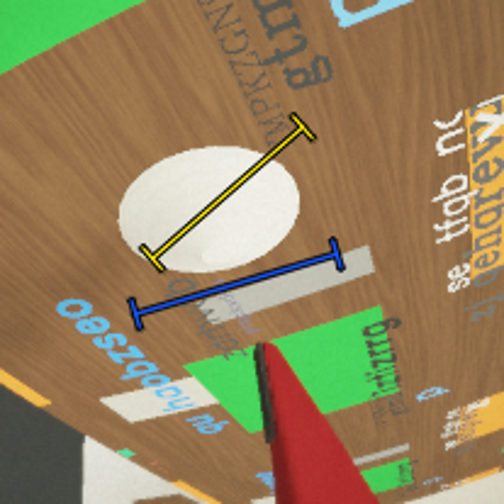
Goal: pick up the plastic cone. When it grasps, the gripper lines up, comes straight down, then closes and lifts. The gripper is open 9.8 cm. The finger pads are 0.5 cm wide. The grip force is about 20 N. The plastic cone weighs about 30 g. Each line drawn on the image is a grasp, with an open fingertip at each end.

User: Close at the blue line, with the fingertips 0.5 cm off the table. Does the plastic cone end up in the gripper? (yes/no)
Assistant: no
